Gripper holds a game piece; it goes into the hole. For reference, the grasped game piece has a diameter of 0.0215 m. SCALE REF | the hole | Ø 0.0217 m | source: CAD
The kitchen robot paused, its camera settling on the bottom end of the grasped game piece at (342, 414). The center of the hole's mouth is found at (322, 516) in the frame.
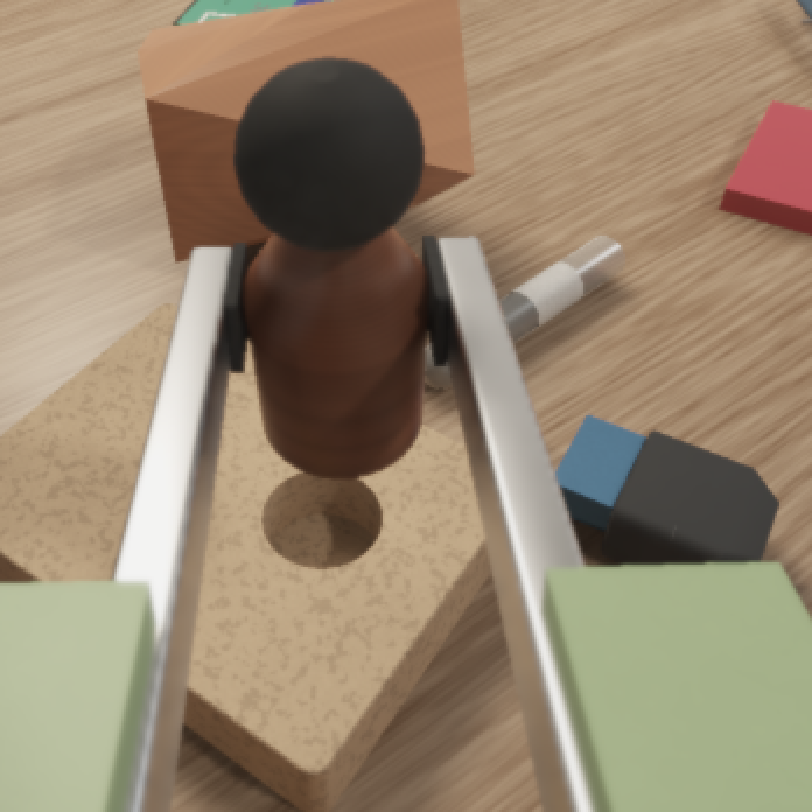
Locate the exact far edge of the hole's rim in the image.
(321, 469)

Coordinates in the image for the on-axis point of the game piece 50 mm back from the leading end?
(325, 94)

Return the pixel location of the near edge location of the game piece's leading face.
(345, 478)

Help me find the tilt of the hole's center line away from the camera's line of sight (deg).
36.4°

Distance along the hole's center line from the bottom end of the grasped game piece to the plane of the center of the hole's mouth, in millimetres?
45.6 mm

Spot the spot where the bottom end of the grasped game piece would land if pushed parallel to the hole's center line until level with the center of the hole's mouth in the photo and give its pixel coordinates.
(345, 600)

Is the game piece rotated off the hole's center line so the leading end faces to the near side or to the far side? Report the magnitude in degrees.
Far side, 4.8°

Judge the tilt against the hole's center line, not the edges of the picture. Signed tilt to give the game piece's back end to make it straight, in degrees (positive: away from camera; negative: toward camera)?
+4.8°

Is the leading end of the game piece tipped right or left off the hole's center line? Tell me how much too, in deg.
Right, 1.2°

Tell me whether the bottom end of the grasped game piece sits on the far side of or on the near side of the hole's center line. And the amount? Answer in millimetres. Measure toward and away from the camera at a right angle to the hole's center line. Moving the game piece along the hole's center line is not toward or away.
Near side, 17.0 mm

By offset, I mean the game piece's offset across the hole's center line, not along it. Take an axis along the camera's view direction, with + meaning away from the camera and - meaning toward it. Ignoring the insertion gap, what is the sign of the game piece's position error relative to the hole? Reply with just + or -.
-

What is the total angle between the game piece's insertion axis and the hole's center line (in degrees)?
5.0°
